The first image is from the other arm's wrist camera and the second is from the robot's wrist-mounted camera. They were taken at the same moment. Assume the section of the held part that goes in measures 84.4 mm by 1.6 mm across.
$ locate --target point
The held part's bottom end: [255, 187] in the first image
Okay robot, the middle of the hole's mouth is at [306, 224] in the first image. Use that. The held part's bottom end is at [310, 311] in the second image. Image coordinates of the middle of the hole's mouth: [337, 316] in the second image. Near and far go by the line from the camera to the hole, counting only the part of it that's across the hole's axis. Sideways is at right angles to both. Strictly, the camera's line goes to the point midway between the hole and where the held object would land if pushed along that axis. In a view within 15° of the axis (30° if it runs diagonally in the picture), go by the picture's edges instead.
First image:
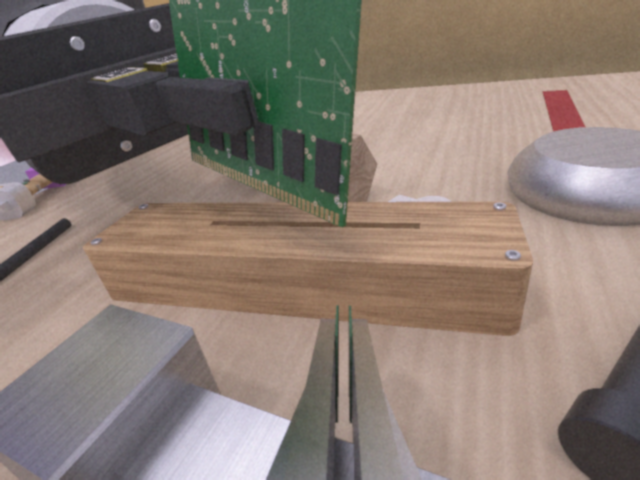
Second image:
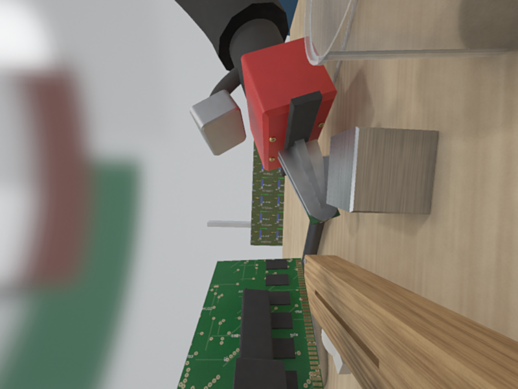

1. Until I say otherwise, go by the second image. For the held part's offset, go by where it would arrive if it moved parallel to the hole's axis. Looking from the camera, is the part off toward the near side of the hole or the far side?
Near side
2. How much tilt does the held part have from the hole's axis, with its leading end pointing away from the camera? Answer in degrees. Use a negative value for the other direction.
-10
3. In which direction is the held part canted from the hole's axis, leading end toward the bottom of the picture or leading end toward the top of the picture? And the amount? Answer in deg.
Up, 1°
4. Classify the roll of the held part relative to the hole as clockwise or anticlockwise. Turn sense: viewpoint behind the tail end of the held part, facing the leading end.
Clockwise
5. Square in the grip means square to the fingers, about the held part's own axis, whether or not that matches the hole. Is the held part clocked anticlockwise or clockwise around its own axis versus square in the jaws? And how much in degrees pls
Clockwise, 1°
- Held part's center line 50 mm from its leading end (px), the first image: [245, 28]
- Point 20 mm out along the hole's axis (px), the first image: [298, 177]
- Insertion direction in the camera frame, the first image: [0.14, 0.84, 0.52]
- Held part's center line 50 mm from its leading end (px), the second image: [218, 312]
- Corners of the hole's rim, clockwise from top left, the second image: [315, 289], [379, 359], [379, 369], [315, 294]
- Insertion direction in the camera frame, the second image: [1.00, 0.03, 0.06]
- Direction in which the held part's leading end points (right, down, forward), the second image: [0.99, -0.06, -0.09]
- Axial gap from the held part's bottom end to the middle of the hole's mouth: 20 mm
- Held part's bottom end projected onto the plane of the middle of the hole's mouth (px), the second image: [347, 311]
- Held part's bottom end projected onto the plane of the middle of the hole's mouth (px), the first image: [266, 235]
